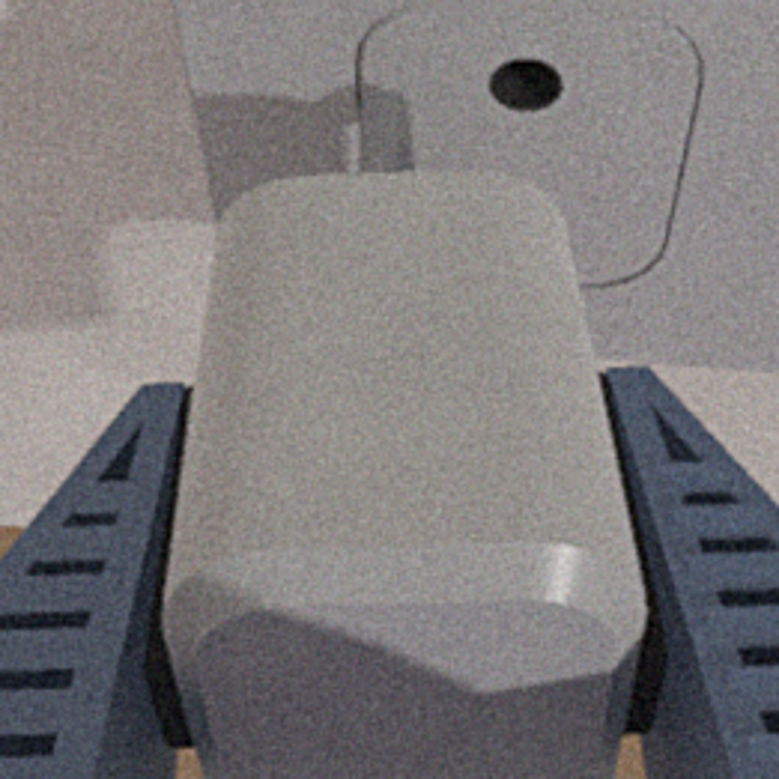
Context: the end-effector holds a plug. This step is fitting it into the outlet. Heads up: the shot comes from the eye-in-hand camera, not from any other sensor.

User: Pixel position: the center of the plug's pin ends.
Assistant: (388, 187)
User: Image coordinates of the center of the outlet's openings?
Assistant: (519, 160)
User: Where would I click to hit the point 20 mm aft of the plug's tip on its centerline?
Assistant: (394, 360)
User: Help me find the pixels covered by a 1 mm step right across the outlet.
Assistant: 11.0
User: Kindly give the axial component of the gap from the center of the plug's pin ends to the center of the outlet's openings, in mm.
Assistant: 3.1 mm
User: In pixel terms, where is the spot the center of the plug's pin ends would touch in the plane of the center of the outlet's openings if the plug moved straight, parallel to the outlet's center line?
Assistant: (391, 162)
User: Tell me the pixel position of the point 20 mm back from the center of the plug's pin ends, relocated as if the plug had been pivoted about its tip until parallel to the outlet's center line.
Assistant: (363, 378)
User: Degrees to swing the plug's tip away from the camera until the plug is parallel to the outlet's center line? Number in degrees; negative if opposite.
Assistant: -7
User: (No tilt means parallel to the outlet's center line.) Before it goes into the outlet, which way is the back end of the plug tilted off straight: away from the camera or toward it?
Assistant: The back end is tilted 7° toward the camera.
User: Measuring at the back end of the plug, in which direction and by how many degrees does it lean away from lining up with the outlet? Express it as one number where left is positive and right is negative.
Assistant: -7°
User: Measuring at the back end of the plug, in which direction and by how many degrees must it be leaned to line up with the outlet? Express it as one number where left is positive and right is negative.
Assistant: +7°
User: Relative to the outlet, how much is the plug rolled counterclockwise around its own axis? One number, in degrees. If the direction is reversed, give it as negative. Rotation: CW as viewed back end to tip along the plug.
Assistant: 1
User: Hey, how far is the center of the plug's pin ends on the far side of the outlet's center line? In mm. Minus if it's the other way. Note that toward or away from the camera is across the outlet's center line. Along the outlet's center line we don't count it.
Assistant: 1.7
